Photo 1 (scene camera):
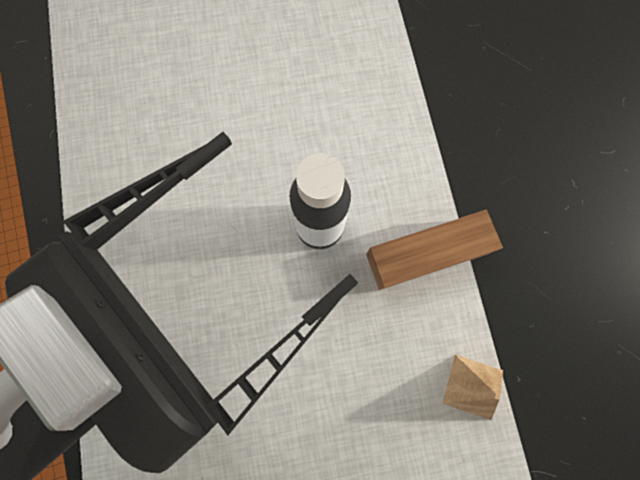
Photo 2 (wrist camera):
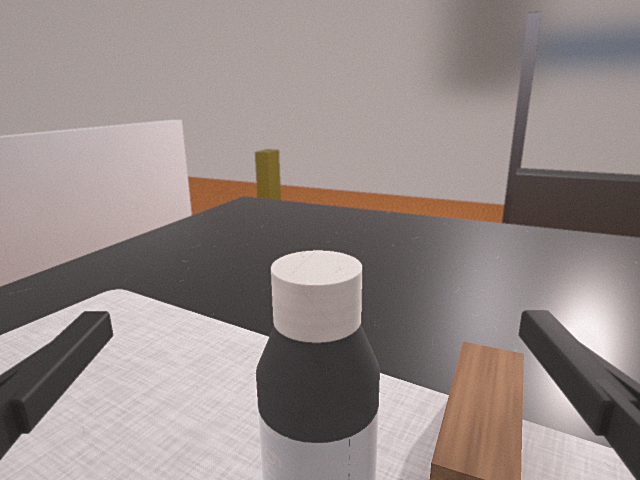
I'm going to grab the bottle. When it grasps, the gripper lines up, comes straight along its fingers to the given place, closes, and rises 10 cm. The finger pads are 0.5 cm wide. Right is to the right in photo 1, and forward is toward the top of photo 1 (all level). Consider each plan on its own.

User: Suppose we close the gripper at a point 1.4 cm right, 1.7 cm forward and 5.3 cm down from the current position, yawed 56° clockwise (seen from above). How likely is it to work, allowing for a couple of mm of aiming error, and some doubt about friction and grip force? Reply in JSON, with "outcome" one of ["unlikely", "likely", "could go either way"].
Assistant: {"outcome": "likely"}

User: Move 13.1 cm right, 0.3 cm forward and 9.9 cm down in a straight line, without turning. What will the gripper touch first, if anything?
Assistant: The bottle

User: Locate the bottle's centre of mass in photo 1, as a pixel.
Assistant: (320, 208)

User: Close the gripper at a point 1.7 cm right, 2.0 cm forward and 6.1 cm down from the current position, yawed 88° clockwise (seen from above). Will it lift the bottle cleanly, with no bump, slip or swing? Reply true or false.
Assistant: true

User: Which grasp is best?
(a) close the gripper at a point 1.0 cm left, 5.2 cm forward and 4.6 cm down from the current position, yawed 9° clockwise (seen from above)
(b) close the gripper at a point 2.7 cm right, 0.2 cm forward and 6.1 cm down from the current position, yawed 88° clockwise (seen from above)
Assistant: (b)

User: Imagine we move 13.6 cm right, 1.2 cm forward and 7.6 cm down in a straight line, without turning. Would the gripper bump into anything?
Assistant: Yes

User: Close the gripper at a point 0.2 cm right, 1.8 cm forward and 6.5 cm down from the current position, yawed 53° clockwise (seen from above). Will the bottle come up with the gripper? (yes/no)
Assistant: no

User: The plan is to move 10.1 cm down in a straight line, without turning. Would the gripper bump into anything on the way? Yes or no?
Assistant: Yes

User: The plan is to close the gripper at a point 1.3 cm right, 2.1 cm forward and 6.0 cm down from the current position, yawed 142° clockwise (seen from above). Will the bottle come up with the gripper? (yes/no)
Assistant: yes

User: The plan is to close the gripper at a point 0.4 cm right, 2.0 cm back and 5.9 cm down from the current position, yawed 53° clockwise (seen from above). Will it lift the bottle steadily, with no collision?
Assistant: No

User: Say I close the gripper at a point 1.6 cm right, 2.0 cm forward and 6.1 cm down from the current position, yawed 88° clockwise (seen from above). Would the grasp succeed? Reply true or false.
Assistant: true

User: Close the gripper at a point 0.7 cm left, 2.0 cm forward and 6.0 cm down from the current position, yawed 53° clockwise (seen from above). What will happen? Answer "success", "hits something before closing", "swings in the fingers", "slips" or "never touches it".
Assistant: never touches it
